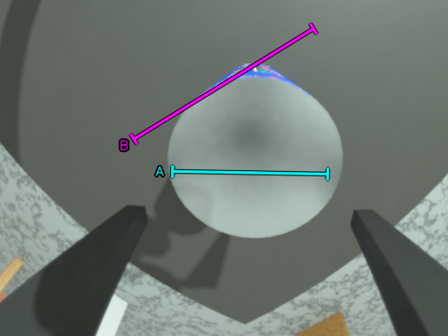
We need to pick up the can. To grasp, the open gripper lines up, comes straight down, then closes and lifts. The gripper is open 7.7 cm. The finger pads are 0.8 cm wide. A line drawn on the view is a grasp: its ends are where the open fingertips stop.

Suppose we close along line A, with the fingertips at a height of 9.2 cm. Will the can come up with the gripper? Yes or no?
No
